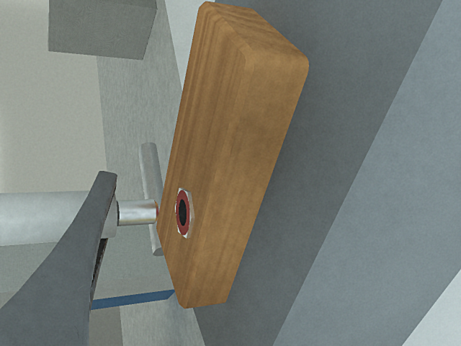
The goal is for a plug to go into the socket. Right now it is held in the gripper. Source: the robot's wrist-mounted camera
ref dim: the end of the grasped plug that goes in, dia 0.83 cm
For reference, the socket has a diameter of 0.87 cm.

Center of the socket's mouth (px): (182, 212)
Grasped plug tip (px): (156, 211)
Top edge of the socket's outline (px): (182, 199)
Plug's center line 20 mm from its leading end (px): (93, 214)
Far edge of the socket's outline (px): (178, 212)
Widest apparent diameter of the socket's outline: 27 px
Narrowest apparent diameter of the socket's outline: 8 px
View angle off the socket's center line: 72°
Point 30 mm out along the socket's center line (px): (84, 217)
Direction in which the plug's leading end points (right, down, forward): [0.91, -0.01, 0.42]
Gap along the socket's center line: 0.0066 m
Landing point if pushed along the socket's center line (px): (175, 210)

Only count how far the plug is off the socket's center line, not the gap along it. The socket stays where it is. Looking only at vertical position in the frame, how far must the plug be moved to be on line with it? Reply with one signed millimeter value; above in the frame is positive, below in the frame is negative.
-0.9 mm

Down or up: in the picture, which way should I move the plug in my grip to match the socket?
down

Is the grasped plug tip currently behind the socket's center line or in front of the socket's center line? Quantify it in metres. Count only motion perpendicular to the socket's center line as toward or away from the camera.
Behind, 0.0075 m

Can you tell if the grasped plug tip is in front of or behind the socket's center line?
Behind
